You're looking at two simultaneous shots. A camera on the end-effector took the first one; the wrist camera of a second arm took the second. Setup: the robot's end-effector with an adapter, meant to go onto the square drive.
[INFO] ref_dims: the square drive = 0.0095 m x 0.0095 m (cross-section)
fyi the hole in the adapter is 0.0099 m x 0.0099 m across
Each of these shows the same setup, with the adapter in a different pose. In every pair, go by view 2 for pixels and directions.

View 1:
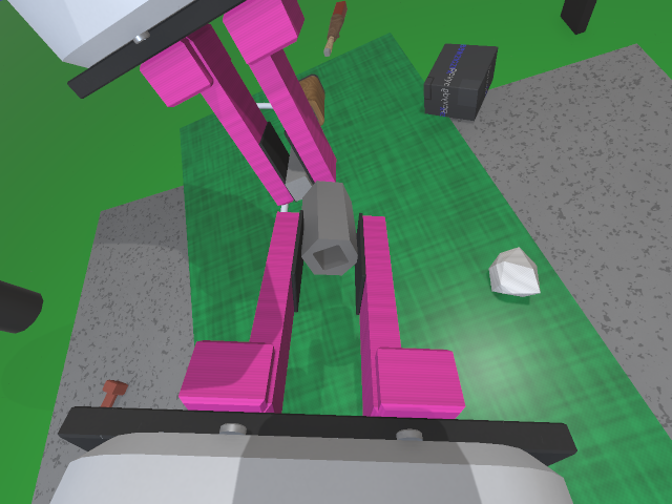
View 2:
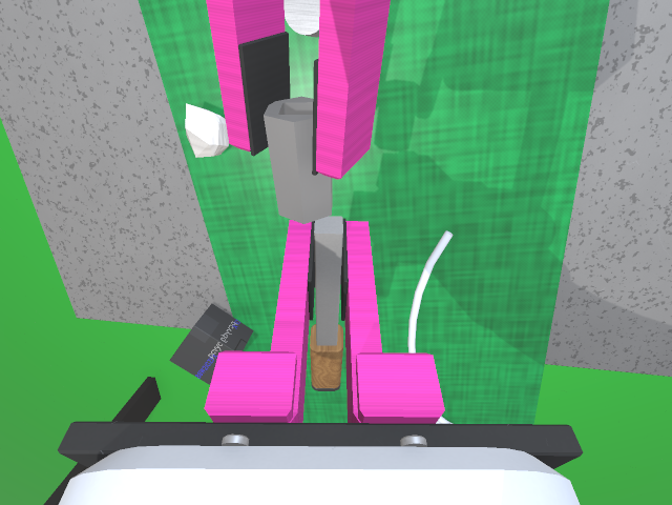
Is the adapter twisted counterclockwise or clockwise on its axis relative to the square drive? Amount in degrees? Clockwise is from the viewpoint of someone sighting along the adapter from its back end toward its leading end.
clockwise, 1.6°

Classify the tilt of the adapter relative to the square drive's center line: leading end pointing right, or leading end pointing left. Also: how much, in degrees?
right, 2.5°

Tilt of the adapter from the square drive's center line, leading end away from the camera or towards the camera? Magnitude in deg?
towards, 0.6°

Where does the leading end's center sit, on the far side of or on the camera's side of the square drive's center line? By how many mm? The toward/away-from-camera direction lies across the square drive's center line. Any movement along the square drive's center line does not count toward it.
far side, 9.0 mm

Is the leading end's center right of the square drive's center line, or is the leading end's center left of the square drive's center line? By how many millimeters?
left, 7.5 mm

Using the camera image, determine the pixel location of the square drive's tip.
x=328, y=224

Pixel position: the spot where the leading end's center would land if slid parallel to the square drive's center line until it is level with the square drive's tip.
x=306, y=209

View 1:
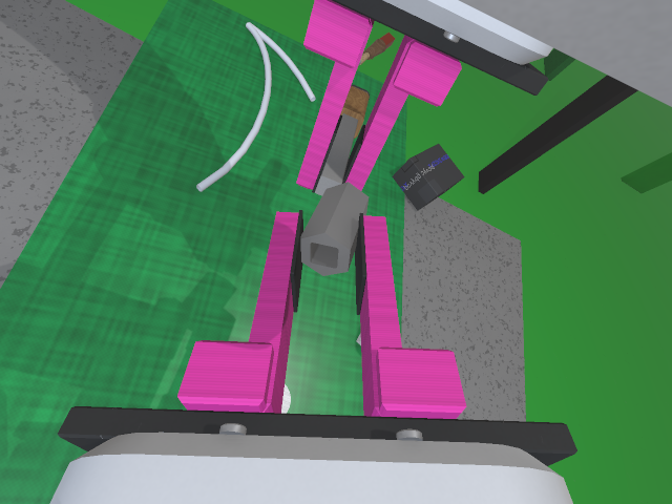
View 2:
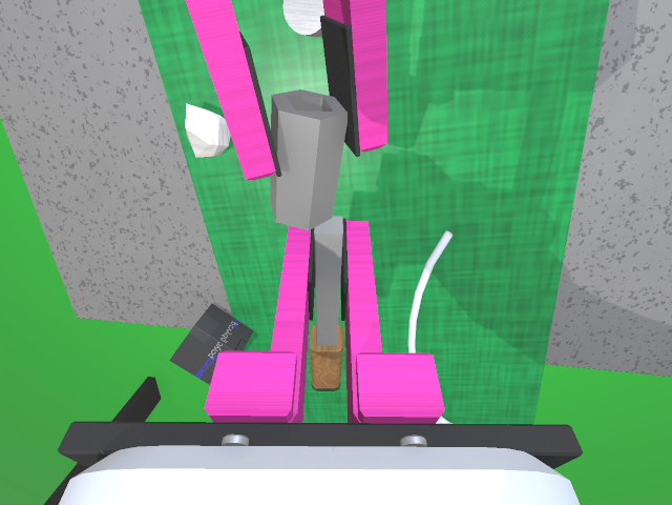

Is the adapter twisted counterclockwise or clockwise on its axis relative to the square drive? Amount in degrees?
counterclockwise, 16.9°

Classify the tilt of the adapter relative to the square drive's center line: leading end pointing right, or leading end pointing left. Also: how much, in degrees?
left, 6.3°

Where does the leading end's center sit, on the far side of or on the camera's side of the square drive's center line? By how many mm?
0.0 mm

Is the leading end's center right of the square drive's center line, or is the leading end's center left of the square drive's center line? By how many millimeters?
left, 9.1 mm

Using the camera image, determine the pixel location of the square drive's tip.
x=328, y=224

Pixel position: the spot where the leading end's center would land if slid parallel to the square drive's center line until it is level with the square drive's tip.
x=301, y=225

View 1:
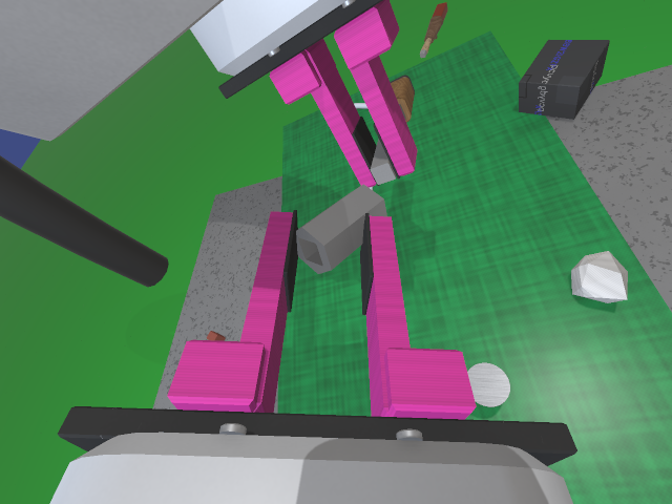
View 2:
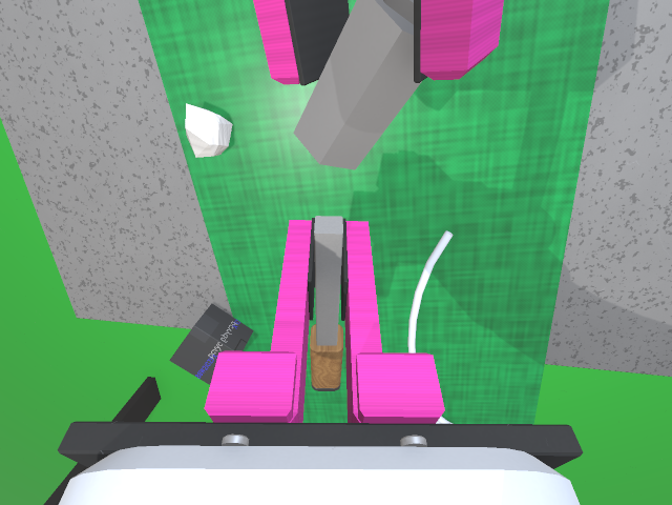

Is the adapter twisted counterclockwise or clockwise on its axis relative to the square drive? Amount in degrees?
clockwise, 11.6°

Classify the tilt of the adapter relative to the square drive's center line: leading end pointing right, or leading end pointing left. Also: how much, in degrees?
left, 25.1°

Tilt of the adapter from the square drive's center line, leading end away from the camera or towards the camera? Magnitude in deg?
away, 15.8°

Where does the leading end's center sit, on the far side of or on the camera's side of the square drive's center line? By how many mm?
camera's side, 5.0 mm

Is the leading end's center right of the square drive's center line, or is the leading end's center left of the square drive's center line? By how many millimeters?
left, 0.2 mm

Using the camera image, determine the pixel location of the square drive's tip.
x=328, y=224

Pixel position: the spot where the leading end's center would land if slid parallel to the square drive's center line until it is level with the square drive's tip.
x=328, y=234
